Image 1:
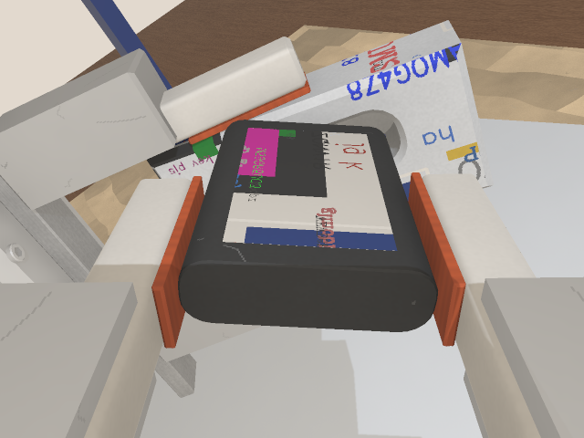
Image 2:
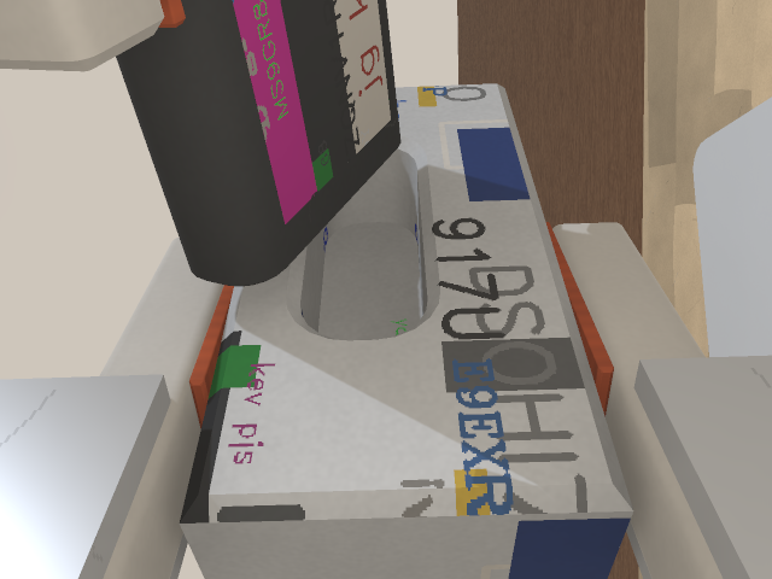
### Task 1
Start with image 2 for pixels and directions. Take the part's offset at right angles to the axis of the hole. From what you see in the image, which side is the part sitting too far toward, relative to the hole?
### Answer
The left
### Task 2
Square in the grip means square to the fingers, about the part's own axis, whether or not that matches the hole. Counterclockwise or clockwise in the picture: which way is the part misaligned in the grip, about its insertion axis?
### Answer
clockwise
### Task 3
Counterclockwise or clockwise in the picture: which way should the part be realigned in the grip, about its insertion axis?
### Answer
counterclockwise
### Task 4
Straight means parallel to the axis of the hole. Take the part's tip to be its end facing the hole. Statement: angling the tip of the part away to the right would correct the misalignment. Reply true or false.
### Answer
false
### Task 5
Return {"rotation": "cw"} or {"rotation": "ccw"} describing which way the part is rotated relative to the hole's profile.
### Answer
{"rotation": "cw"}
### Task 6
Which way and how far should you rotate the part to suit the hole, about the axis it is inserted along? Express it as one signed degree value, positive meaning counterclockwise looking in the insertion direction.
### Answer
+26°
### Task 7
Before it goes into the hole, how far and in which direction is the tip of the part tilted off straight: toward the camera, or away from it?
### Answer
5° toward the camera
